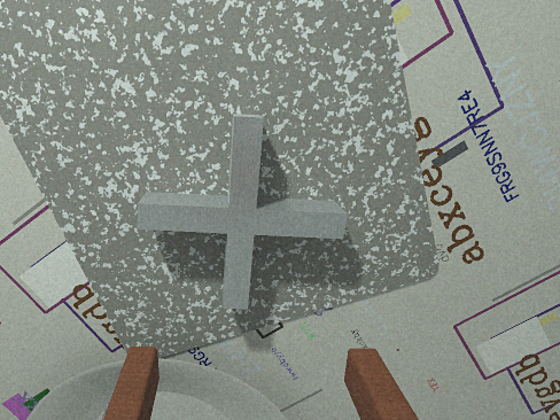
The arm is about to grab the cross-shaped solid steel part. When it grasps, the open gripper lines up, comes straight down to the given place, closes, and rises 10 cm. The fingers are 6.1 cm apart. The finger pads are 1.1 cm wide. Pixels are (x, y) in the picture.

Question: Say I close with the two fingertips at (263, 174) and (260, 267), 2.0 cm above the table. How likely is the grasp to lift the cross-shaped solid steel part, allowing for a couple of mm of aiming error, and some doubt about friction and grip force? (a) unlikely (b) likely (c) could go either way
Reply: a
